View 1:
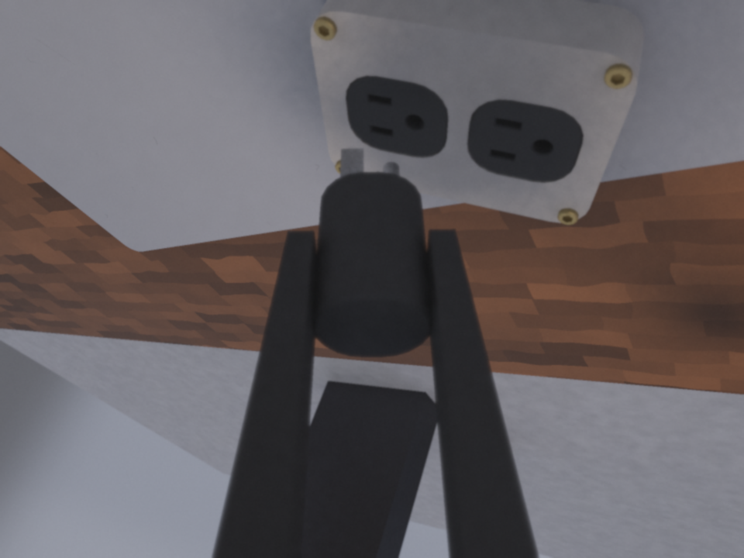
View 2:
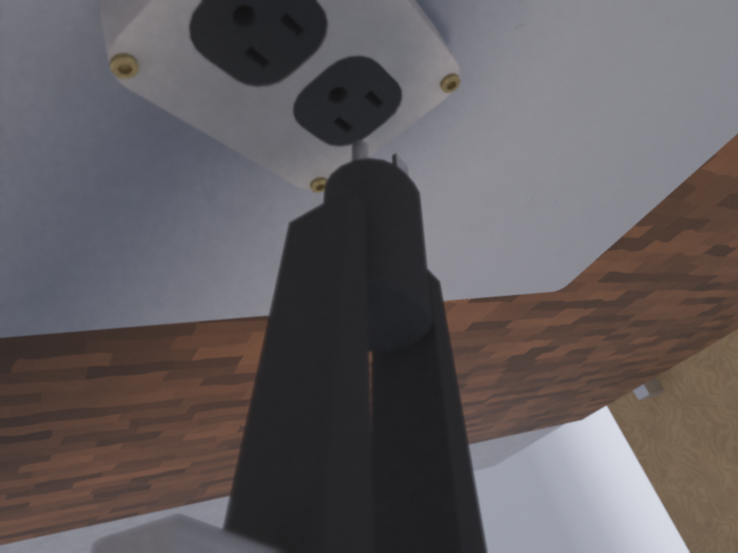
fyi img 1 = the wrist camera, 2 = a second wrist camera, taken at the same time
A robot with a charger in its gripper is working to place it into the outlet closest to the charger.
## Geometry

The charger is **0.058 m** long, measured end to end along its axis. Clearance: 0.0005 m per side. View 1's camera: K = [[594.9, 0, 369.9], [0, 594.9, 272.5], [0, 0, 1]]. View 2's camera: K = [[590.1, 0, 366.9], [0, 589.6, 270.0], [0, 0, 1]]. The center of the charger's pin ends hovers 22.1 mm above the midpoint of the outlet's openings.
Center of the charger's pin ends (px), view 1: (370, 167)
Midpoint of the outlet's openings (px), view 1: (396, 119)
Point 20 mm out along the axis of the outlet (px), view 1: (375, 165)
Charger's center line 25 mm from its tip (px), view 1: (371, 227)
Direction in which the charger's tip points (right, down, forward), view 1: [-0.01, -0.75, 0.66]
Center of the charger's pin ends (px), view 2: (372, 159)
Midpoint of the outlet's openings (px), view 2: (349, 104)
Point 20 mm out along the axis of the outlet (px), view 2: (370, 151)
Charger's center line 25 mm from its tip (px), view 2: (373, 218)
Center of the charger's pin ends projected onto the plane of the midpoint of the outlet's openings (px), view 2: (348, 107)
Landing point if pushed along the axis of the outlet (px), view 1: (393, 116)

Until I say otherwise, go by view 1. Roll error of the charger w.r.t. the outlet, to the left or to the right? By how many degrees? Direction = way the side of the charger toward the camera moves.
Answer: 1° right

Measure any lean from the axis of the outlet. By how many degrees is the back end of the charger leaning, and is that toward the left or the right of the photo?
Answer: 15°, toward the right.

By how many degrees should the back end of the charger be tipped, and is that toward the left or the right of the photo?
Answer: 15°, toward the left.

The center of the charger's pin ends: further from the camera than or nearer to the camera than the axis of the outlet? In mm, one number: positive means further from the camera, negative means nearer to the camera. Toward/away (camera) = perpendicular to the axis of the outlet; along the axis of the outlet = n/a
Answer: -0.6

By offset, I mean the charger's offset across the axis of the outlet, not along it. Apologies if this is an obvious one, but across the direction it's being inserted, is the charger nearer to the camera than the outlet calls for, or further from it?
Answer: nearer

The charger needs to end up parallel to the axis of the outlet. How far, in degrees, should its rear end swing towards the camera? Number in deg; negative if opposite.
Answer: -15

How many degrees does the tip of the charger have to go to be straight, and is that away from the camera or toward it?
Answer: 15°, toward the camera

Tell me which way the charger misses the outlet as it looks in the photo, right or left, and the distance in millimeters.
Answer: Left, 1.1 millimeters
